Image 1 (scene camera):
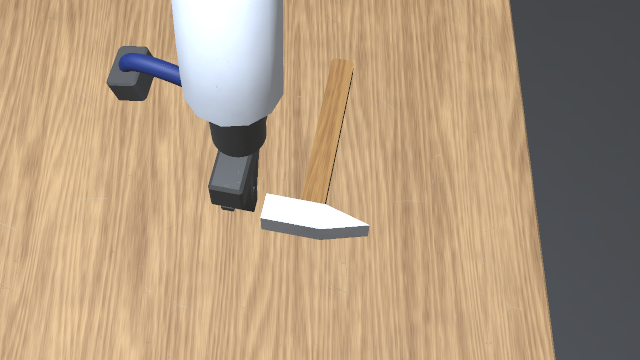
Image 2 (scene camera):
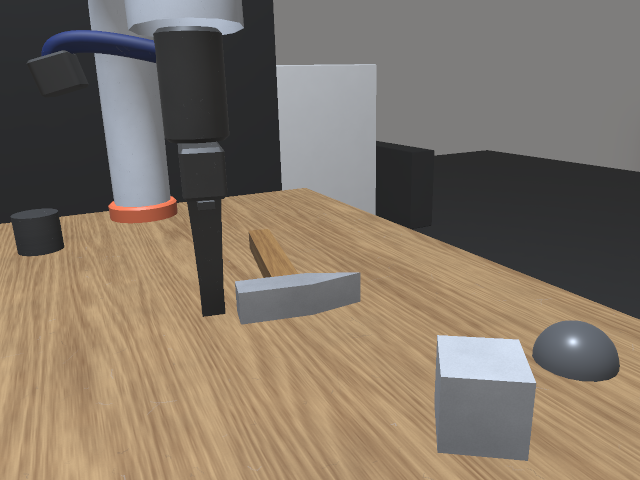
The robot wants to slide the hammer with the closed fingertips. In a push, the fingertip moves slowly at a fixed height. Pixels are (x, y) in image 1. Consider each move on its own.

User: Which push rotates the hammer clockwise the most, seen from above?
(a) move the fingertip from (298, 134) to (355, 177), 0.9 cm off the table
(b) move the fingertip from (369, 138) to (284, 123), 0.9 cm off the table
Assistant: (a)

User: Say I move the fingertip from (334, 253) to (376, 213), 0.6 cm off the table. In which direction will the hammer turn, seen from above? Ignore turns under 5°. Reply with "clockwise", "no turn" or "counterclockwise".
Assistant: counterclockwise

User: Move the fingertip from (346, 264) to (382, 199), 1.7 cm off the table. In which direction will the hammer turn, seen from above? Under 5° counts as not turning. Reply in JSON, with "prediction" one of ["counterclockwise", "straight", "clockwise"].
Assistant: {"prediction": "counterclockwise"}

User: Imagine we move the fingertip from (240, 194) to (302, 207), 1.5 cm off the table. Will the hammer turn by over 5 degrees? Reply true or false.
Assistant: false

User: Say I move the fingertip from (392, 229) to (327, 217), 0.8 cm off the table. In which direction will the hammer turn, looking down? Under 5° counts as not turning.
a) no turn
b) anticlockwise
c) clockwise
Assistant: c

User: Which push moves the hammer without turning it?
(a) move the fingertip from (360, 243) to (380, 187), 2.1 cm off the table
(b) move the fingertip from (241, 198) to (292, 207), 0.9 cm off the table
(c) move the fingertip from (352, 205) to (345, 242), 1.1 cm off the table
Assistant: (b)

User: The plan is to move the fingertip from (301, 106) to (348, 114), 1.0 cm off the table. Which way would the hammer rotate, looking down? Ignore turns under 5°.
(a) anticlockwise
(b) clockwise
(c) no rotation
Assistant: b

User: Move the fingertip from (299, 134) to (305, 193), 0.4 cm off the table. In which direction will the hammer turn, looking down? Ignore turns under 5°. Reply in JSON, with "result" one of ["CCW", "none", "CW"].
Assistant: {"result": "CW"}

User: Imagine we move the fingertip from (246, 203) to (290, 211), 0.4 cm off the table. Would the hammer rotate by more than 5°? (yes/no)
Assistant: no

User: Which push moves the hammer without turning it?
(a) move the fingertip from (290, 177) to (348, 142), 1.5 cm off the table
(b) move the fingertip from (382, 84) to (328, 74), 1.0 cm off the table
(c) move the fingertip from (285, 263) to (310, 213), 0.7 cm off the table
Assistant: (c)
